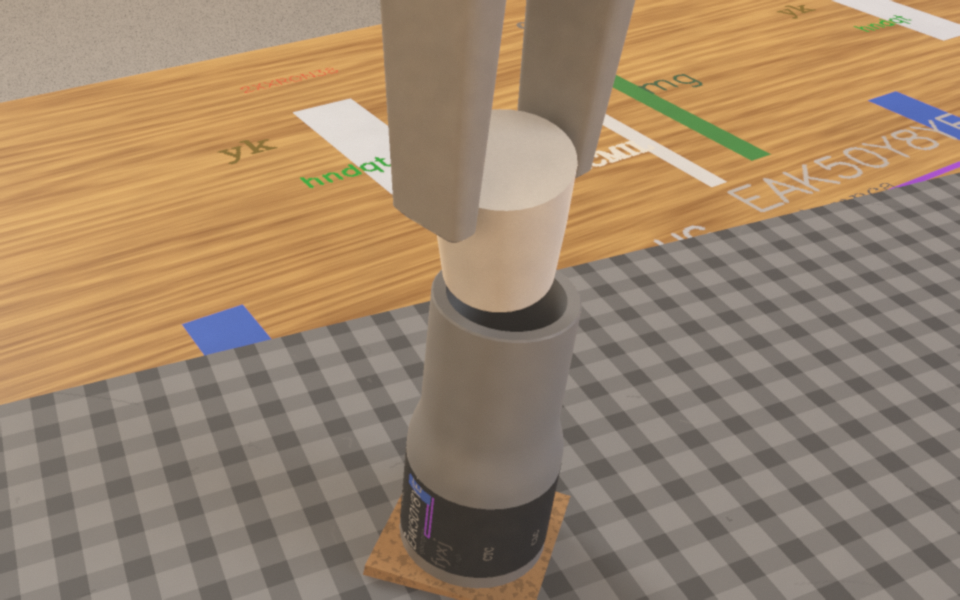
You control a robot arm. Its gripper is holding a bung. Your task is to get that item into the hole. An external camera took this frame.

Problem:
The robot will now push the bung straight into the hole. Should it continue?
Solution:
No. Swing the bung's rear end 4° to the right and 15° further from the camera, pivoting on its leading end. Move the bung 2.5 mm to the right and 4.1 mm further from the camera. Then slide it straight in.
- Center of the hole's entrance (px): (506, 294)
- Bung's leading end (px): (498, 268)
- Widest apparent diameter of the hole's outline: 122 px
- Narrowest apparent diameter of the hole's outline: 71 px
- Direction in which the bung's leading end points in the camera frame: [-0.01, 0.64, 0.77]
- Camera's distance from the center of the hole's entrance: 22.5 cm
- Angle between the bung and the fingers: 13°
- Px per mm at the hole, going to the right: 4.6
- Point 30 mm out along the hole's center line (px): (524, 172)
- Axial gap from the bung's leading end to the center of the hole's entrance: 9.1 mm
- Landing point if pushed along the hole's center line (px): (493, 303)
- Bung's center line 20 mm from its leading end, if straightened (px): (510, 185)
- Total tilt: 15°
